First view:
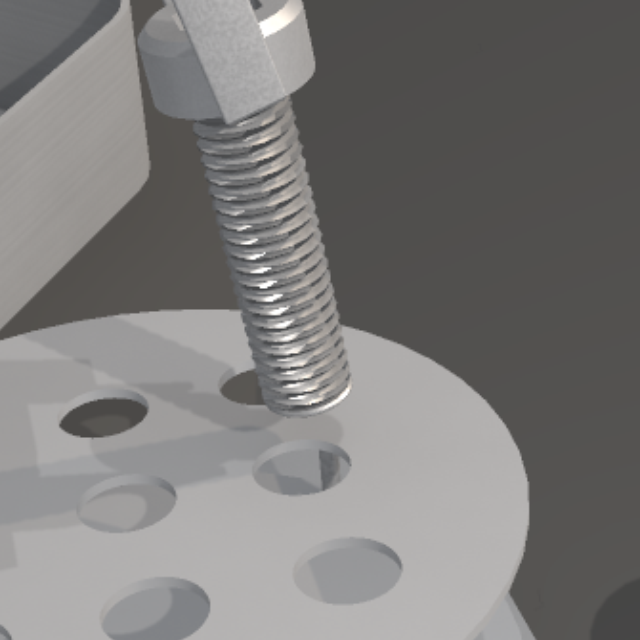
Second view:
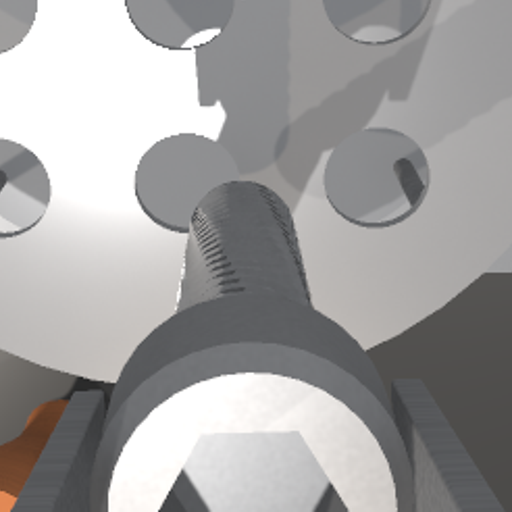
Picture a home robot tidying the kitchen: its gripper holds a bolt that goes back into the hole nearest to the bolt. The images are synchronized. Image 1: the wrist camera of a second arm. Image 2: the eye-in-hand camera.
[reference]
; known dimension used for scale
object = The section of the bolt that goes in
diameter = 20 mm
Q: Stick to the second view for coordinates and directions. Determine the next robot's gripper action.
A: Swing the bolt's tail end 7.0° away from the camera, pivoting on its tip. Move the bolt 11 mm left and 4 mm toward the camera. Then slide it straight in.

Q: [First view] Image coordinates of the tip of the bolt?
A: (308, 393)

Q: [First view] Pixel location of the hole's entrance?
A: (301, 466)

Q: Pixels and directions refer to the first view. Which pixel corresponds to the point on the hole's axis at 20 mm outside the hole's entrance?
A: (293, 385)

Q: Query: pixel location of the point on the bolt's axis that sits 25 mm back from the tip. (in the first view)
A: (284, 291)

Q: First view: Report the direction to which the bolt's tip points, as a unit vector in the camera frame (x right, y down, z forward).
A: [0.21, 0.78, 0.59]

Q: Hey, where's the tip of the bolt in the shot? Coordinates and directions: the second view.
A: (241, 230)

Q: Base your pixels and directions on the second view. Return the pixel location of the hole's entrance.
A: (187, 183)

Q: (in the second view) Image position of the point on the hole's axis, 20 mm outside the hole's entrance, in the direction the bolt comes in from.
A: (181, 226)

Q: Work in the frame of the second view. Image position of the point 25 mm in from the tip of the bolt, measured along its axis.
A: (243, 279)

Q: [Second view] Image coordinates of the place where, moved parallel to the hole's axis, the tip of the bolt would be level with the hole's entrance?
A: (240, 206)

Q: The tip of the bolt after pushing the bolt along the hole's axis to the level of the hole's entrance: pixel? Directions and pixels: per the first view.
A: (312, 436)
